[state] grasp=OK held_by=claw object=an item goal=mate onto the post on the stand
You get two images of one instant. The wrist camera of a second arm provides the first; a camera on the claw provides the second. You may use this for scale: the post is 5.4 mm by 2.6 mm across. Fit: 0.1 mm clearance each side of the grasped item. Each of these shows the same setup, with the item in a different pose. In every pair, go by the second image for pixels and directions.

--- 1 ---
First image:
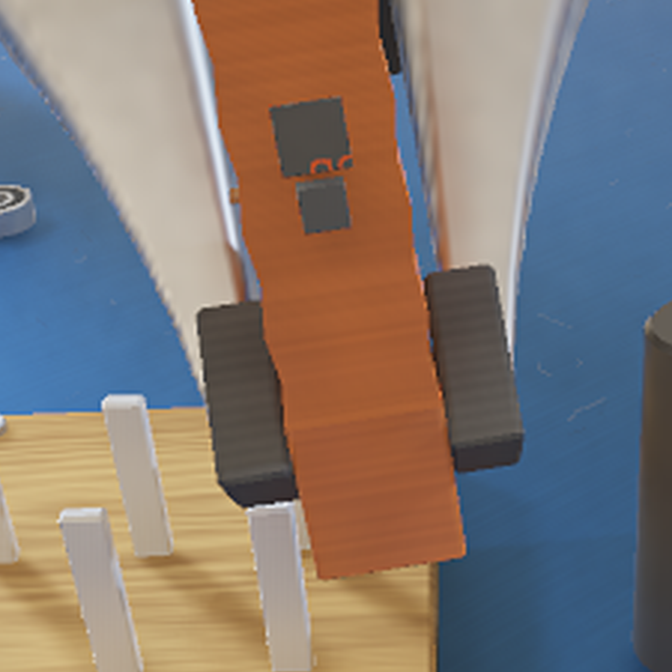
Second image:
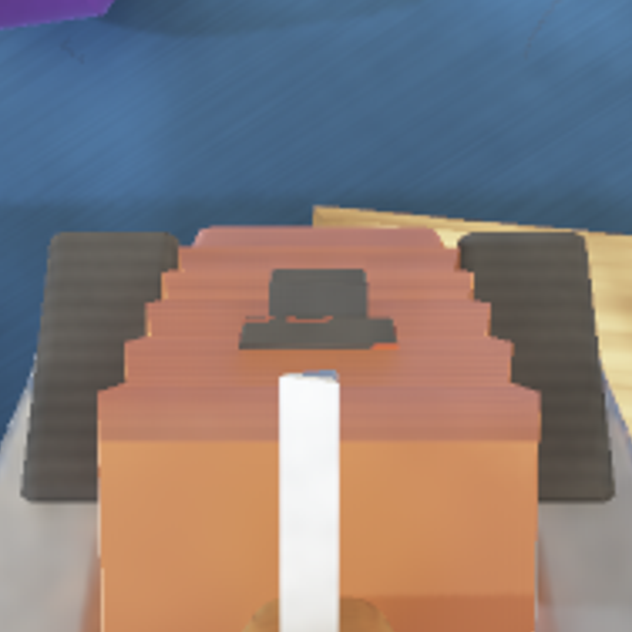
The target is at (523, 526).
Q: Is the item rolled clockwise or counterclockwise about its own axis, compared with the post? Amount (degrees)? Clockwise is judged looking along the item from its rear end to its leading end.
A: Counterclockwise, 5°

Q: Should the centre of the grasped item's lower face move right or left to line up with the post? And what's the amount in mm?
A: Right, 13.5 mm

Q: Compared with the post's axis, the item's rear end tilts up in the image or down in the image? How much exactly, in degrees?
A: Down, 6°
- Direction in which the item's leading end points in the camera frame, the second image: [0.00, -0.16, 0.99]

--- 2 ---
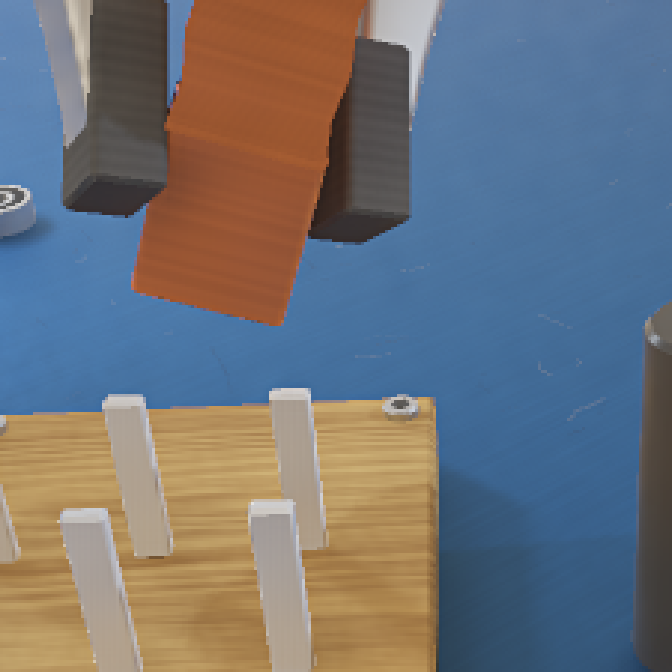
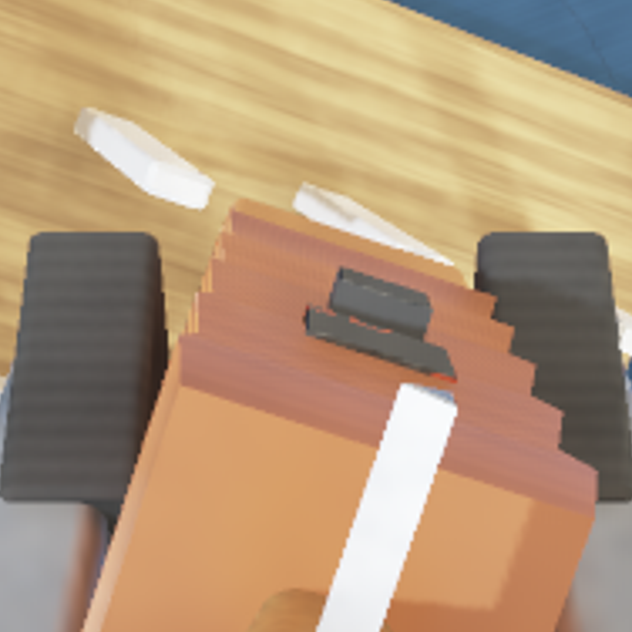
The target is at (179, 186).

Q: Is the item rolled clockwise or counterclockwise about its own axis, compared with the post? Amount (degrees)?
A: Counterclockwise, 3°

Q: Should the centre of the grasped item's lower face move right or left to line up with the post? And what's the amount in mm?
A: Left, 1.9 mm

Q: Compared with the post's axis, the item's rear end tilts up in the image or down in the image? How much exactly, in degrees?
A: Up, 7°
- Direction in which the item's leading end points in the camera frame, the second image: [0.00, -0.16, 0.99]

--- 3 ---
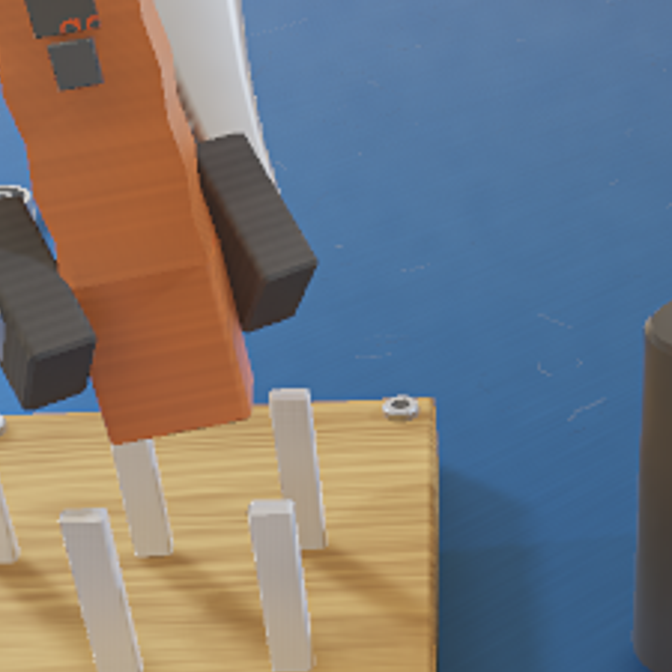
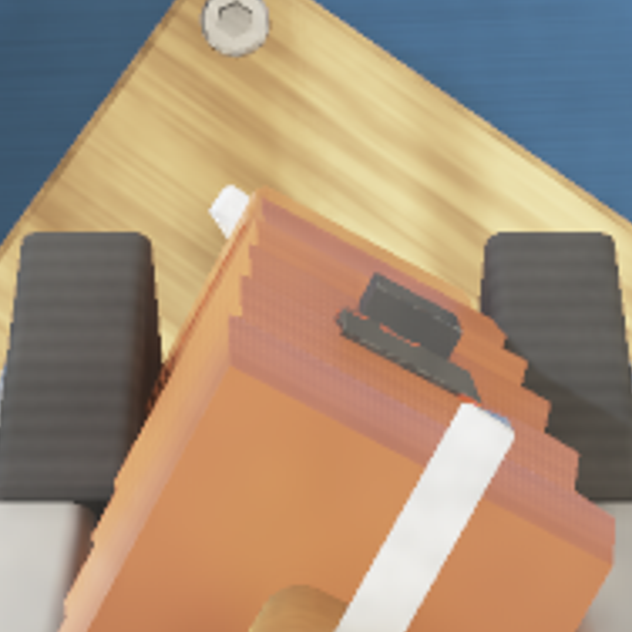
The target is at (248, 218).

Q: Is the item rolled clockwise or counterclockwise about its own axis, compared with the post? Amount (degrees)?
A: Counterclockwise, 7°

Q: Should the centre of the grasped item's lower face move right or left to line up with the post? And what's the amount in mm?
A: Left, 5.1 mm

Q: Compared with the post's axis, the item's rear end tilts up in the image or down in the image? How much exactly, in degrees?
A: Down, 12°
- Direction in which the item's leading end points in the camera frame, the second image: [0.00, -0.16, 0.99]
